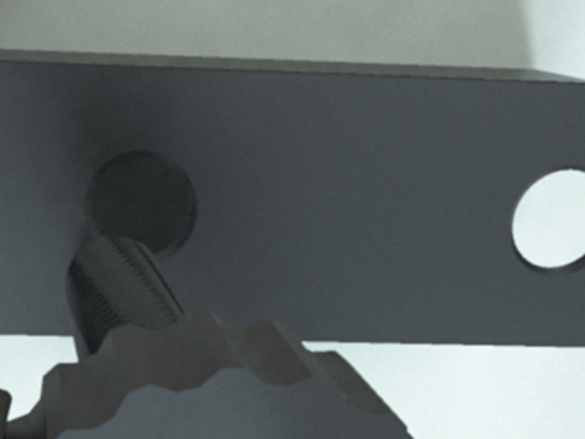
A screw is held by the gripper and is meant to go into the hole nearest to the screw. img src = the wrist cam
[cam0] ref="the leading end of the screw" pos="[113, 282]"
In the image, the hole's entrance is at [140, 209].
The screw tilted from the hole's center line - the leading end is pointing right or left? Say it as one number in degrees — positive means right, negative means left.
-4

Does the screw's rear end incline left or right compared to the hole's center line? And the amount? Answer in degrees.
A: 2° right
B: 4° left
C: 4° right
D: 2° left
C

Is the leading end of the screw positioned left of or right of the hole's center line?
Left

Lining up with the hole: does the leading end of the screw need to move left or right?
Right

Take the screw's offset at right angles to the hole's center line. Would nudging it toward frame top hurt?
No

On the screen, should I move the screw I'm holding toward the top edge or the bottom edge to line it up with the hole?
top

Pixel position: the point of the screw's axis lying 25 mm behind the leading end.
[125, 317]

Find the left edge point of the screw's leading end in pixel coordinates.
[68, 284]

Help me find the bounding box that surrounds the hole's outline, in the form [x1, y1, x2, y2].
[91, 158, 190, 258]

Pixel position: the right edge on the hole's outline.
[190, 208]

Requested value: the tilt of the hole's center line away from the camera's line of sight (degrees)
11

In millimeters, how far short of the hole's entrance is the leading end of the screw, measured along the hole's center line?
Can't tell exactly when looking along the axis: probably 7 to 31 mm. A side view would help.

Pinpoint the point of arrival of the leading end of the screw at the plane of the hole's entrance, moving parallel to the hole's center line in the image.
[112, 268]
